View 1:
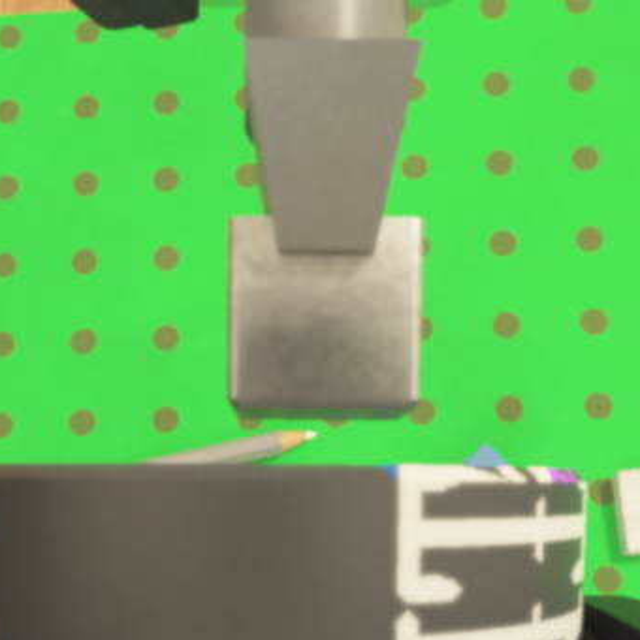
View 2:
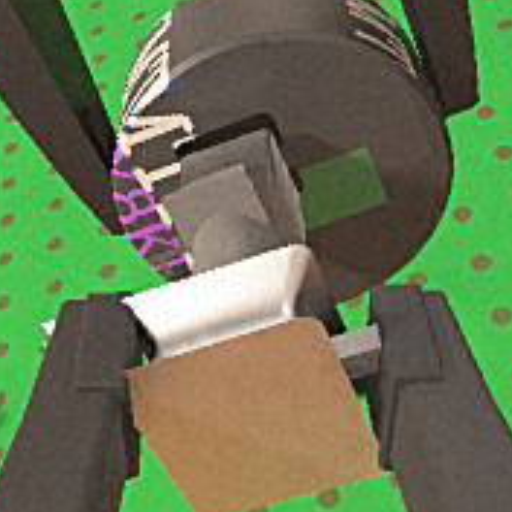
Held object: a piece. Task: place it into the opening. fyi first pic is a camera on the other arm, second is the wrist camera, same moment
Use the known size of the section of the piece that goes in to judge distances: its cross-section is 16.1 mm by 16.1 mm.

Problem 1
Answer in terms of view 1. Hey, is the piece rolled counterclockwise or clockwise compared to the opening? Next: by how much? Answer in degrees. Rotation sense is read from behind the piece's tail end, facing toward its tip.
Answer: 1.3 deg clockwise
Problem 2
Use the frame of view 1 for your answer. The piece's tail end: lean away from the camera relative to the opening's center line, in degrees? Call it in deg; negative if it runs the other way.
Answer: +0.1
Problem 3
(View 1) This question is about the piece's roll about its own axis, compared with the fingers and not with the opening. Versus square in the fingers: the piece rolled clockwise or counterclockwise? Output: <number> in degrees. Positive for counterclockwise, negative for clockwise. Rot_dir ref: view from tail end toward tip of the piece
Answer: +20.8
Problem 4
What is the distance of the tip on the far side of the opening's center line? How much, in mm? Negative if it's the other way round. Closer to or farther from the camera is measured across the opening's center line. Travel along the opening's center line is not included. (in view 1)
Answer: -1.3
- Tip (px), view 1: (320, 415)
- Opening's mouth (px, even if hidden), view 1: (325, 468)
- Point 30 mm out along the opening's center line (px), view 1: (329, 129)
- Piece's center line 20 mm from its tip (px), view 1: (323, 186)
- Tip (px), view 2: (241, 178)
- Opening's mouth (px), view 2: (240, 169)
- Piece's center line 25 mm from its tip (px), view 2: (246, 271)
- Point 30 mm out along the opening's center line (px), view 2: (246, 279)
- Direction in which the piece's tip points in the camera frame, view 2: [-0.03, -0.59, 0.80]
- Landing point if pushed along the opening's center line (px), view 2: (240, 162)
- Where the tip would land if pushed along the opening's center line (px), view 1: (320, 467)
